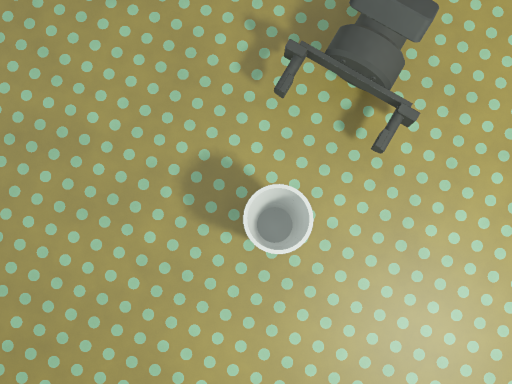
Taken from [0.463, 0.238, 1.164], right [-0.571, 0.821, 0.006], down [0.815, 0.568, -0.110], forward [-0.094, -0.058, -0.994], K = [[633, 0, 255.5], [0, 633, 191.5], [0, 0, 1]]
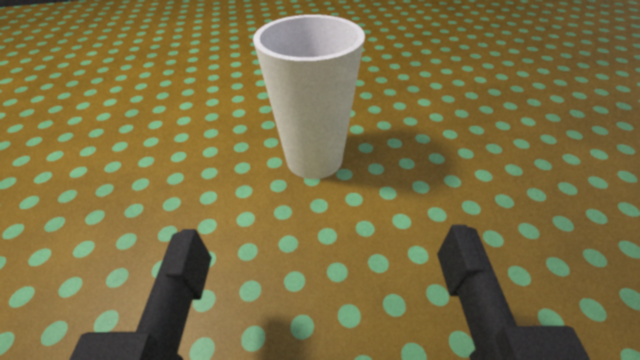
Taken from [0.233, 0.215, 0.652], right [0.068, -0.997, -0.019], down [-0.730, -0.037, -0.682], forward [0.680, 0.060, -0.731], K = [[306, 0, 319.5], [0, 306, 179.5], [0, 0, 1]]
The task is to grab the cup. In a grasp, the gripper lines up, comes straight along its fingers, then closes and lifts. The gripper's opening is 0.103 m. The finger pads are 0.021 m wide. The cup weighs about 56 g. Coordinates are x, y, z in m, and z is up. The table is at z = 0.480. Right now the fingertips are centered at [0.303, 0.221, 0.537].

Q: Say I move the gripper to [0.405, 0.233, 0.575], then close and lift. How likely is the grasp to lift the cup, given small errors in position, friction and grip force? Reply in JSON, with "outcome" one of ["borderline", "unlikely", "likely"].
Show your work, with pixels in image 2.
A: Open fingertips: [221, 53] and [401, 49]
Their height above the table: 0.095 m
Way in: clear.
The fingers overlap it by 0.021 m from their tips.
Width at the pads: 0.057 m
Once gripped, the pads press on it about 20° from head-on.
Weight: about 56 g
Center of mass: [312, 109]
The pads can hold that.
Answer: {"outcome": "likely"}

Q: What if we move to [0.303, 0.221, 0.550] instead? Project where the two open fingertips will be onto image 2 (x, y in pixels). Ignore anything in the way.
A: [195, 226] and [452, 222]

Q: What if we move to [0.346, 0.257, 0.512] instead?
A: [180, 199] and [353, 196]

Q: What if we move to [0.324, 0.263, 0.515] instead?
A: [152, 228] and [342, 225]

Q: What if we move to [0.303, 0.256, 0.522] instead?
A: [141, 256] and [357, 253]

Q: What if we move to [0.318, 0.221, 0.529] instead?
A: [220, 226] and [432, 222]

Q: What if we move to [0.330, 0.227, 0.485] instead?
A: [233, 250] and [399, 247]

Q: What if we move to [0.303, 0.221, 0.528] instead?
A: [210, 254] and [437, 250]

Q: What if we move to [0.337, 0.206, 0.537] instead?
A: [255, 187] and [459, 183]
